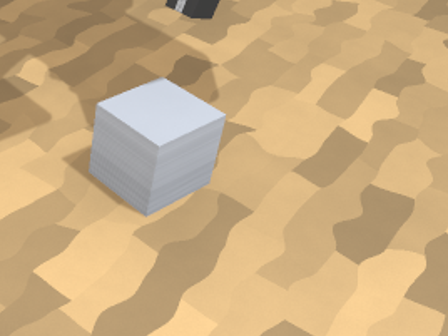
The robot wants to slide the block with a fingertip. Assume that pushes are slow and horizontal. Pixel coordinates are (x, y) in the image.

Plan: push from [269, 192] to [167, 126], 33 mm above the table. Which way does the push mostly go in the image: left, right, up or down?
left

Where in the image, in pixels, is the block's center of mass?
[154, 144]

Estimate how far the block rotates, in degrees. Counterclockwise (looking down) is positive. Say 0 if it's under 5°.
0
